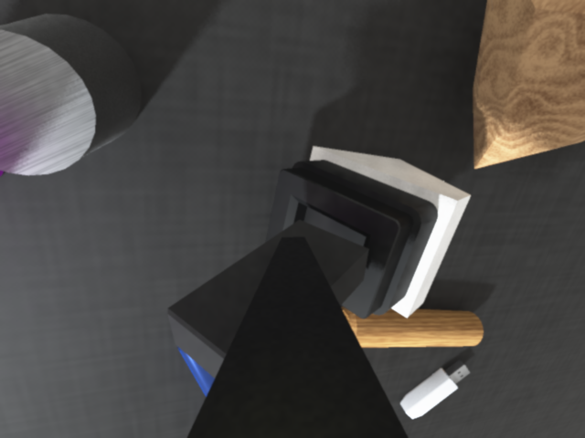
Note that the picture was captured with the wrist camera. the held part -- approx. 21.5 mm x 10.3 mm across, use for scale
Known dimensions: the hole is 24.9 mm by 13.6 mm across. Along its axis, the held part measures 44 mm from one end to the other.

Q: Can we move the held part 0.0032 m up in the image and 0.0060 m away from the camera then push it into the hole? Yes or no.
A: No. Swing the held part's back end 13 deg up in the image and 6 deg towards the camera, pivoting on its tip. Roll it 3 deg clockwise, as seen from its back end. Then make that move, and guide it straight in.

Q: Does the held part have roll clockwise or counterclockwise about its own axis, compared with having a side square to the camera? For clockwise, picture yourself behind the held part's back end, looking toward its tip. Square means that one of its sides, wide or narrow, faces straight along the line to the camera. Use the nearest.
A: counterclockwise
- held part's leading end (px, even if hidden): (331, 247)
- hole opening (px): (320, 240)
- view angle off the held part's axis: 45 deg
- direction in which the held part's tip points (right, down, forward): [0.62, -0.41, 0.67]
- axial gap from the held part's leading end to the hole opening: 0.0039 m
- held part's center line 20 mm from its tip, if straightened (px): (281, 267)
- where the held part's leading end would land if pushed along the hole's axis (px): (339, 244)
